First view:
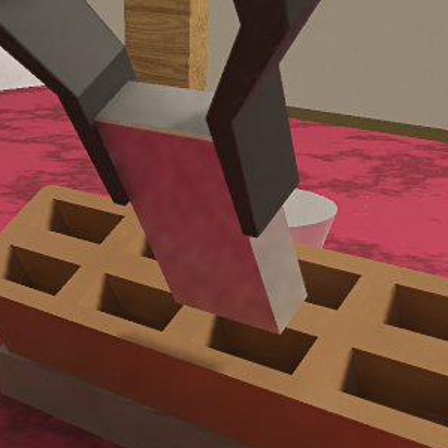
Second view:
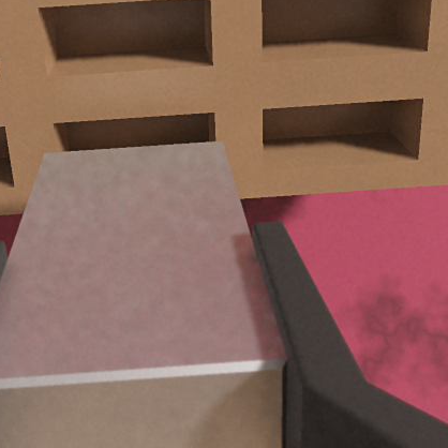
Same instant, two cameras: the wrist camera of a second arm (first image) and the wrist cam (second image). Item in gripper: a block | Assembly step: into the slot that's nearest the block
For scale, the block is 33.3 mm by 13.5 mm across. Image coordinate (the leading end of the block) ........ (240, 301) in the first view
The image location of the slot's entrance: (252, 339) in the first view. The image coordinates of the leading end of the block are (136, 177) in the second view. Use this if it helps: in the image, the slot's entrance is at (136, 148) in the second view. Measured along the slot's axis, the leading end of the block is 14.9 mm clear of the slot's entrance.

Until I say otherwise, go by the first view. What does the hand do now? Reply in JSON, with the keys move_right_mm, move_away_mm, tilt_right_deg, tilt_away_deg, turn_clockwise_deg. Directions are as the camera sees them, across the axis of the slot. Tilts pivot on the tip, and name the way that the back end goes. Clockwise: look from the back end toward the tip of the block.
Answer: {"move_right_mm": -0.2, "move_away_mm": 0.1, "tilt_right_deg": 1, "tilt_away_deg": 1, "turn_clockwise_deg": 0}
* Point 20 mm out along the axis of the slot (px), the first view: (234, 287)
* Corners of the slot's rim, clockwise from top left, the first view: (216, 306), (318, 336), (291, 375), (189, 341)
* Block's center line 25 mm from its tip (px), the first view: (214, 229)
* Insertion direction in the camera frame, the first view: [0.28, 0.57, 0.78]
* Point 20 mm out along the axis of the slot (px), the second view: (135, 189)
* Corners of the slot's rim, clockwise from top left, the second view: (53, 123), (214, 112), (217, 173), (60, 184)
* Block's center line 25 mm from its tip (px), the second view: (135, 249)
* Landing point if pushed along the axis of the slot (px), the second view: (137, 148)
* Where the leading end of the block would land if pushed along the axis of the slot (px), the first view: (252, 339)
